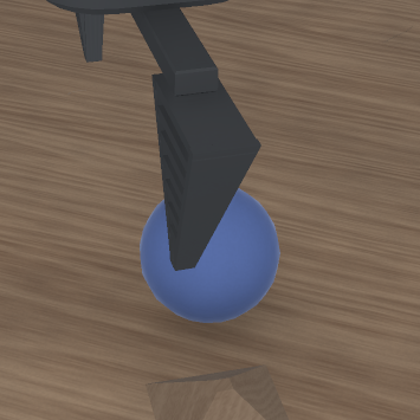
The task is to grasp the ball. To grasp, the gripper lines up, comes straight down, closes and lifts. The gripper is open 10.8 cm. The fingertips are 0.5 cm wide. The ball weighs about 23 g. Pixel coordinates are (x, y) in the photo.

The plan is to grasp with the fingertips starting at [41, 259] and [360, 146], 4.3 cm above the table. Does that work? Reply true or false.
false
